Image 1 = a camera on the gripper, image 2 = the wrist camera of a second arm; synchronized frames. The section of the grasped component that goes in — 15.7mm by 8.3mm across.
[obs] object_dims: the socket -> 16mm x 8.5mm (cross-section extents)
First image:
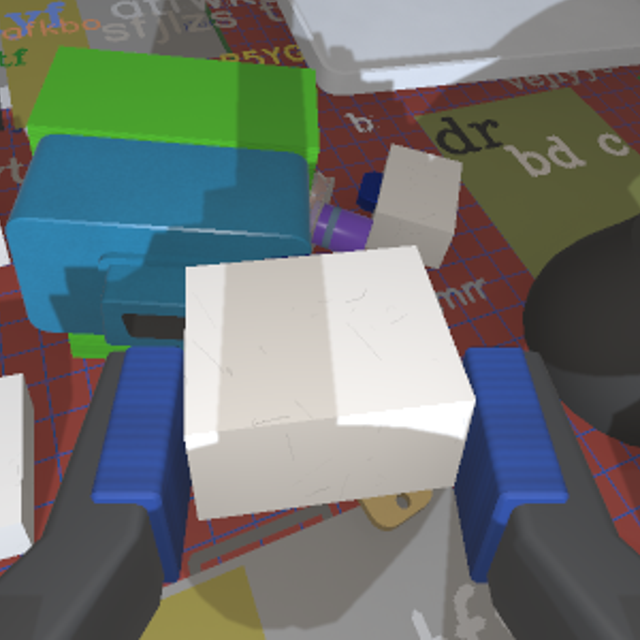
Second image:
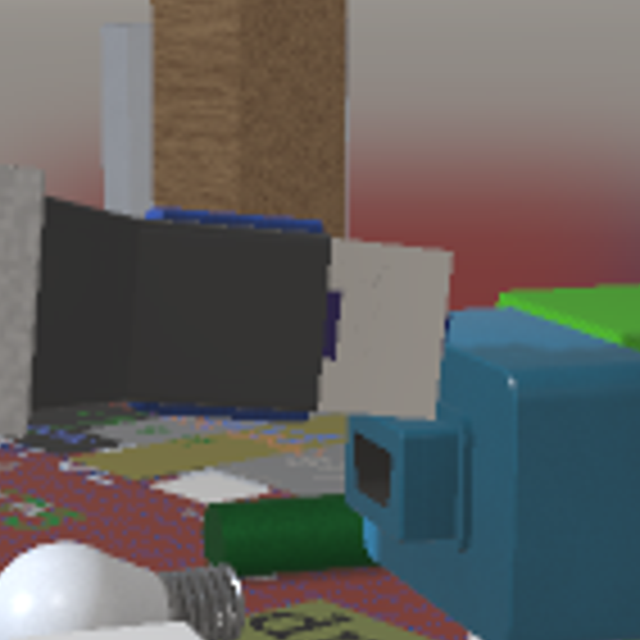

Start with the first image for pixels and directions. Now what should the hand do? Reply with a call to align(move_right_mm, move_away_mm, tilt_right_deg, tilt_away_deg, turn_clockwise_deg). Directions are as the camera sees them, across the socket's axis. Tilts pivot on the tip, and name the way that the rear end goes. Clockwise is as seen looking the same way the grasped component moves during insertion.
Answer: align(-23.2, 23.1, -6, 9, 6)
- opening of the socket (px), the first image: [164, 327]
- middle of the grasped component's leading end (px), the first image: [297, 268]
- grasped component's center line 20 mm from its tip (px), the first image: [314, 367]
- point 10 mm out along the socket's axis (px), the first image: [156, 376]
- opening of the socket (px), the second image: [372, 470]
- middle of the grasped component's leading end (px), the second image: [426, 334]
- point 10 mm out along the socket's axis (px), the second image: [305, 475]
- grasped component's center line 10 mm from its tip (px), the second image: [357, 327]
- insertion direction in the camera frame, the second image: [0.98, -0.07, 0.20]
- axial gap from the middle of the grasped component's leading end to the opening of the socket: 1.2 mm
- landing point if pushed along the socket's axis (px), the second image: [435, 334]
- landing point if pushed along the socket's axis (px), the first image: [296, 262]
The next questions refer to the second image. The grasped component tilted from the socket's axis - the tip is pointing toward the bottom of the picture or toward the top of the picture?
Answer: down
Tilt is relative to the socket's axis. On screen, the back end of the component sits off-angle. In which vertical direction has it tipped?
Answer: Up
